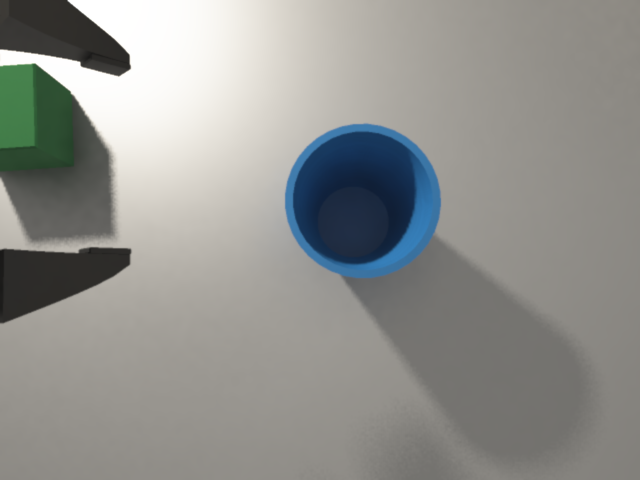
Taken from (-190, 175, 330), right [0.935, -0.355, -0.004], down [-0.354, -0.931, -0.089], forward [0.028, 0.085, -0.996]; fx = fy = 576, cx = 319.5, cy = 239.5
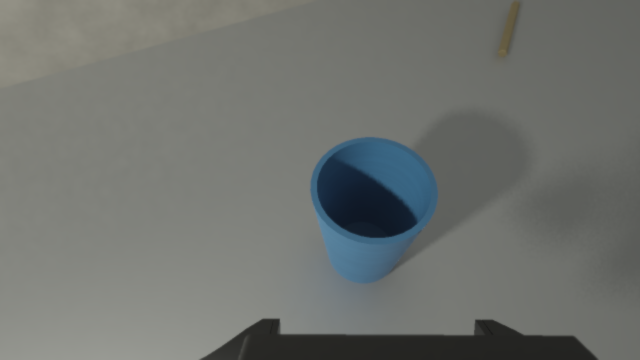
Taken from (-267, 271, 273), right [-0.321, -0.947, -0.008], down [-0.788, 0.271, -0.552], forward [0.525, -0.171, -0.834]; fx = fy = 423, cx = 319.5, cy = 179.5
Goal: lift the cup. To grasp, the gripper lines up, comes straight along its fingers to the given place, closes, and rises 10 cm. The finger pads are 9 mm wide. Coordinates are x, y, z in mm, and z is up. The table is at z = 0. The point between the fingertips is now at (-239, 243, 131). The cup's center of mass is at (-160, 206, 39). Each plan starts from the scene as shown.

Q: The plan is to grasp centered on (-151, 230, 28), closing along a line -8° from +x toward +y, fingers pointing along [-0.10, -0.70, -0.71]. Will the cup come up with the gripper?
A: No

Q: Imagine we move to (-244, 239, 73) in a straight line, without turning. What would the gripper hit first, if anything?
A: Nothing

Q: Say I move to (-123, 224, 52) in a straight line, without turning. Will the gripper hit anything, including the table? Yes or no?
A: Yes

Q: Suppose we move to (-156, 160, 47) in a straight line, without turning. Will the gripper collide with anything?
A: Yes.

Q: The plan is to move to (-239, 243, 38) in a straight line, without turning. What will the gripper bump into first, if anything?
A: Nothing

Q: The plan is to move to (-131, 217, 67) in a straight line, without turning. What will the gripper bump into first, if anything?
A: The cup
